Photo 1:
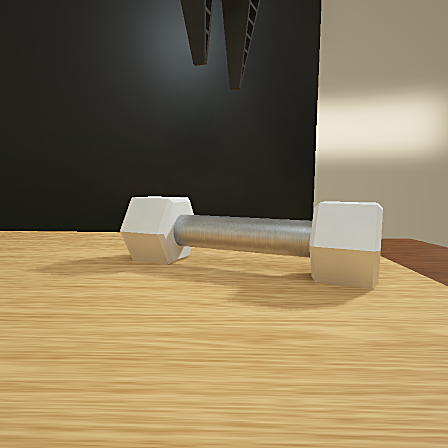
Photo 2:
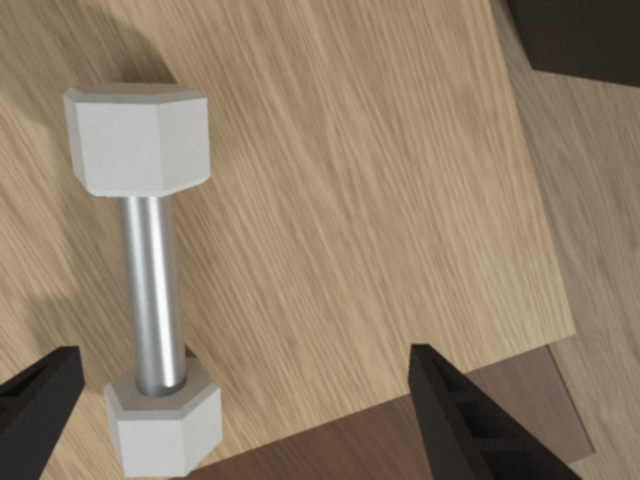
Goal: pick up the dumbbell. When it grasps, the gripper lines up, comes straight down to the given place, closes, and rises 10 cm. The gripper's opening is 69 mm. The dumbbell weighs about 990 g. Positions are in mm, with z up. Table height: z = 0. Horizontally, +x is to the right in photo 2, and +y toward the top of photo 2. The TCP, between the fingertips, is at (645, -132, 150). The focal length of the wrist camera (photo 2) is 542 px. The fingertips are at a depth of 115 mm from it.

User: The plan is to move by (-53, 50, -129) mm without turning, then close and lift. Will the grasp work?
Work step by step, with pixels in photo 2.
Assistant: Open fingertips: (46, 73) and (222, 75)
Their height above the table: 21 mm
Way in: clear.
The fingers overlap it by 24 mm from their tips.
They only catch its edge, so the first finger pushes it aside.
Answer: No

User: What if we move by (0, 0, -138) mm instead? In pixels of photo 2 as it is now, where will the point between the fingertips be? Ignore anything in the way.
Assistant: (273, 188)
